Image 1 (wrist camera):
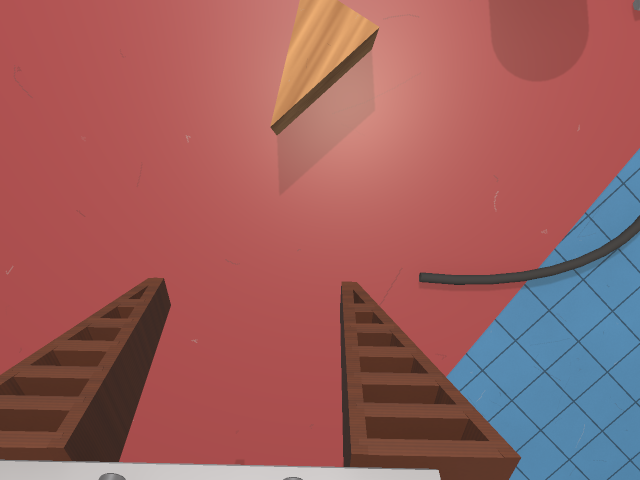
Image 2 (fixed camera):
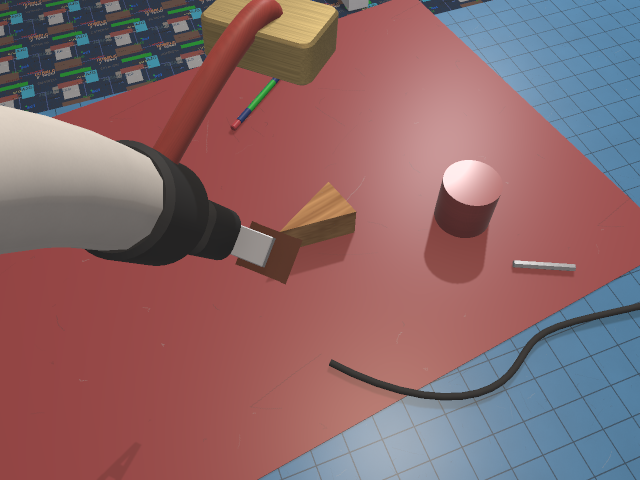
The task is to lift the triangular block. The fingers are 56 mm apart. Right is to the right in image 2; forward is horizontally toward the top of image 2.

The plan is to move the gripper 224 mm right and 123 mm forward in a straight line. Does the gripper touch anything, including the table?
No.
